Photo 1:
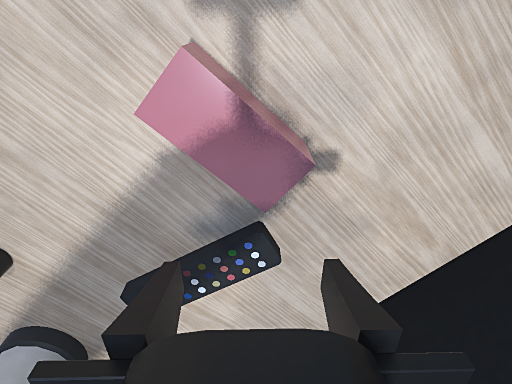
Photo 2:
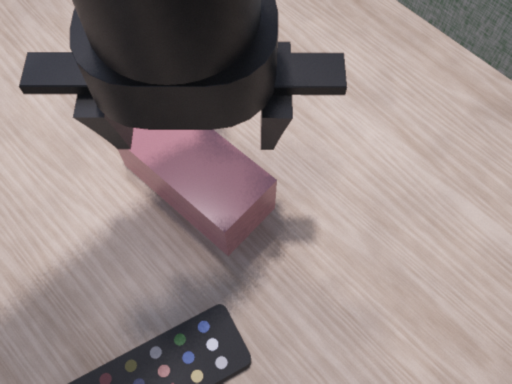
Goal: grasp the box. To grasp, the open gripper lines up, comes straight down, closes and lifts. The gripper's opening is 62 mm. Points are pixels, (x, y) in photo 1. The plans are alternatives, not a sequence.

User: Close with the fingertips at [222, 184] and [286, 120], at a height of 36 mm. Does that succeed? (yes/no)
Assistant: yes

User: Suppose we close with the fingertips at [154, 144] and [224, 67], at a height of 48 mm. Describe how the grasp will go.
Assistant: The fingers miss it, and close on air.

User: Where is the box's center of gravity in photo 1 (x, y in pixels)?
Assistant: [230, 130]

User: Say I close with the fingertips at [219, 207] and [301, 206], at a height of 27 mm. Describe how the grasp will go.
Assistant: It slips out as the fingers close.

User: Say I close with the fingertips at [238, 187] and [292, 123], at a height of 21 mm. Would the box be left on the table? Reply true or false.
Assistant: false

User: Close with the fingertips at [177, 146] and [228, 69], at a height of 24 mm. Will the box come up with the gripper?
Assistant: Yes
